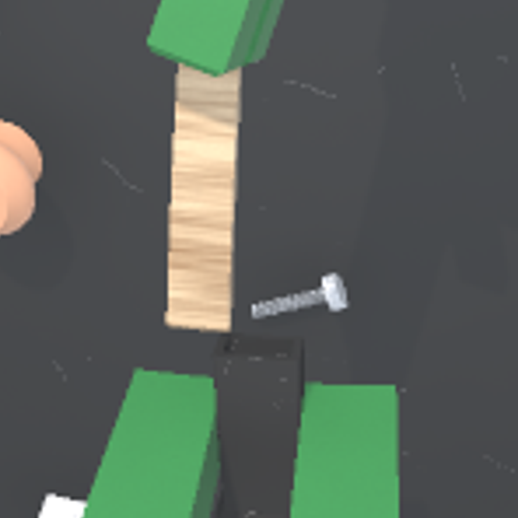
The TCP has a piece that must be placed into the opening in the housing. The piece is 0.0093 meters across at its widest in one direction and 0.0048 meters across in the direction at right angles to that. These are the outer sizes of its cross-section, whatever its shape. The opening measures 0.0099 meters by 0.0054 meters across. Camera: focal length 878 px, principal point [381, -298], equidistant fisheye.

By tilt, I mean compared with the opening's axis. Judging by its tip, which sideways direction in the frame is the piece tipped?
Left
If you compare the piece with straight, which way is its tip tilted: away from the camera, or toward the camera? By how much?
Toward the camera, 11.3 degrees
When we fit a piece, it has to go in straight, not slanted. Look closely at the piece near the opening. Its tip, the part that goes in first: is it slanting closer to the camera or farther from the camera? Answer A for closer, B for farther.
A
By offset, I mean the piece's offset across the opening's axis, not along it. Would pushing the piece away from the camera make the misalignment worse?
Yes
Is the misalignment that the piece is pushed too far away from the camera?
Yes
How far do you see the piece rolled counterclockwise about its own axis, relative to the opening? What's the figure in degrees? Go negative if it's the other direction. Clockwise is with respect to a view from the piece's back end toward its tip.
3.9
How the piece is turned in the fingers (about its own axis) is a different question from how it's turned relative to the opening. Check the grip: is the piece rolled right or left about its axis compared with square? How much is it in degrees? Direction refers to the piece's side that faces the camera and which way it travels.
5.5 degrees right
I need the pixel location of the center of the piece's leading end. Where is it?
[199, 326]
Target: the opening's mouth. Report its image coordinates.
[258, 346]
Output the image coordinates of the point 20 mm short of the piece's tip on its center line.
[203, 206]
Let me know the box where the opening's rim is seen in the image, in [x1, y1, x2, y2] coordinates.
[222, 336, 294, 356]
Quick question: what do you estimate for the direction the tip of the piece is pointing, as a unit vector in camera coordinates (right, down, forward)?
[-0.03, 0.91, -0.42]
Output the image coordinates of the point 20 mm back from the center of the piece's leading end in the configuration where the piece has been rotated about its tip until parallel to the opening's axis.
[194, 212]
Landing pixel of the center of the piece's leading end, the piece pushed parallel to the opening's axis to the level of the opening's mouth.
[199, 331]
